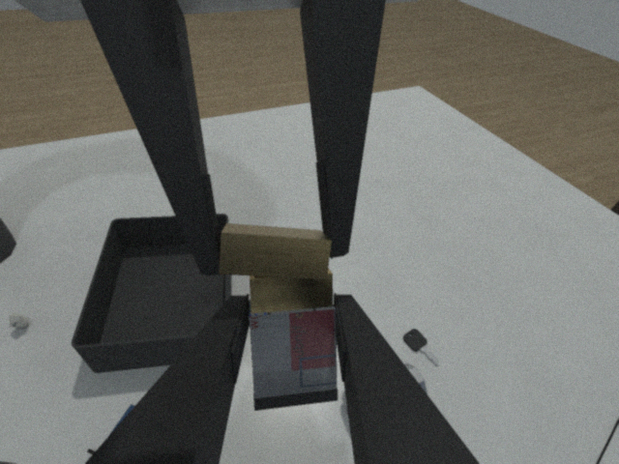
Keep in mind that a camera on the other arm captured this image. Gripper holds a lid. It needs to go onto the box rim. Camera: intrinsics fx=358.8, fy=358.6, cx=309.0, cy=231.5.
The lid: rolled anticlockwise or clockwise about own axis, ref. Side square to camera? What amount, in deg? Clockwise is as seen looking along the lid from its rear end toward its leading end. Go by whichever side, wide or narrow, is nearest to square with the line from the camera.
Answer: anticlockwise, 4°
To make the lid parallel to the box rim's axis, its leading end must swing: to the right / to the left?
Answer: right
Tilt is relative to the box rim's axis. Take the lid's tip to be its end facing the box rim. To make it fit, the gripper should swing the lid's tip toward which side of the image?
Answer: Right
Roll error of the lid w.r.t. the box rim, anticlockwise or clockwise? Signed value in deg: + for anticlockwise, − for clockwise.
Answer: 0
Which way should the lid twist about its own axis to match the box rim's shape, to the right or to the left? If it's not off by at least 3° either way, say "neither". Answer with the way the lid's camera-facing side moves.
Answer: neither
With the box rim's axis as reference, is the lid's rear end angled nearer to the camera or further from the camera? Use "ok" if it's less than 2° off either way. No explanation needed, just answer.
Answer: ok
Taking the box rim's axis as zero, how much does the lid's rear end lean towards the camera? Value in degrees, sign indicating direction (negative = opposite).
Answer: -1
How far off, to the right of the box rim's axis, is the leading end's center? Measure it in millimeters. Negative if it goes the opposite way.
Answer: -6.0
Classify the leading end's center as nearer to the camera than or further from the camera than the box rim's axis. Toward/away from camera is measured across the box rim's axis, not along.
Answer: nearer
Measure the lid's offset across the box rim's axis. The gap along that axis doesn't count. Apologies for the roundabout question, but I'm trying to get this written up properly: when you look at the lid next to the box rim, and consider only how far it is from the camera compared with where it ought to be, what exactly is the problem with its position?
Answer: It's too close to the camera
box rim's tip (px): [289, 270]
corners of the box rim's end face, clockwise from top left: [249, 267], [324, 262], [332, 273], [249, 279]
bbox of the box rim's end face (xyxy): [249, 262, 332, 279]
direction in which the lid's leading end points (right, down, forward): [-0.10, 0.98, 0.15]
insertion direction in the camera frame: [0.03, 0.98, 0.18]
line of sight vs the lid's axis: 75°
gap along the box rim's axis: 2.4 mm
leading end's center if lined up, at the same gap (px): [289, 264]
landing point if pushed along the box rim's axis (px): [273, 275]
